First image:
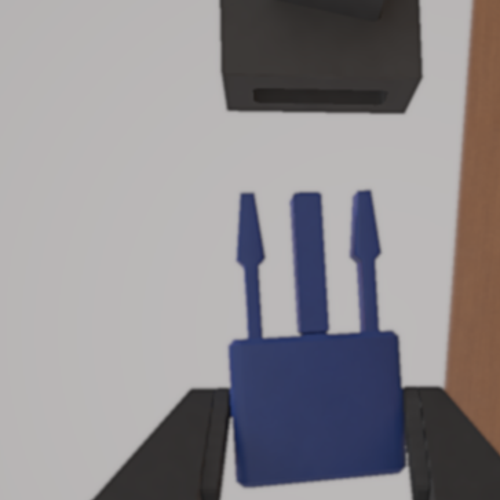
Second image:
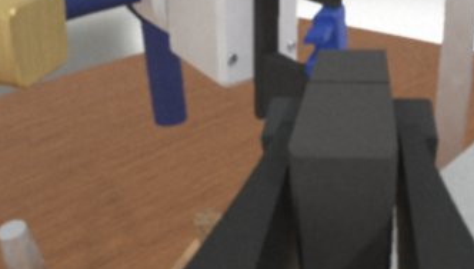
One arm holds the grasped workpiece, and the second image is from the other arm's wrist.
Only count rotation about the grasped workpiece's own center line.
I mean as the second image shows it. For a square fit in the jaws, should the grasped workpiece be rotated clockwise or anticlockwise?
clockwise
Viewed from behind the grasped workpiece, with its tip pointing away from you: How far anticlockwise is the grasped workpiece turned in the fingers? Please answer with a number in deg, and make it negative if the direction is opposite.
-7
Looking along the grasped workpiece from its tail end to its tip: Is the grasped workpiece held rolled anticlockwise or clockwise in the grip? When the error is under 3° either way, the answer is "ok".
clockwise
